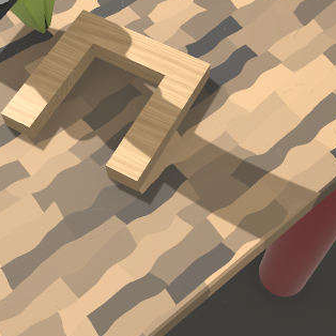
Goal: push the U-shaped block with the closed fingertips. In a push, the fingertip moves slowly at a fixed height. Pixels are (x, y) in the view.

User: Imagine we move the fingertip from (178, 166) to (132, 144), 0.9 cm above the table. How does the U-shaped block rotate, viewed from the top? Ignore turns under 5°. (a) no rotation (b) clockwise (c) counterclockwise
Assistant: b

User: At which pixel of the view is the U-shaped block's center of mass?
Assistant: (115, 85)

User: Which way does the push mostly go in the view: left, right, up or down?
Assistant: left
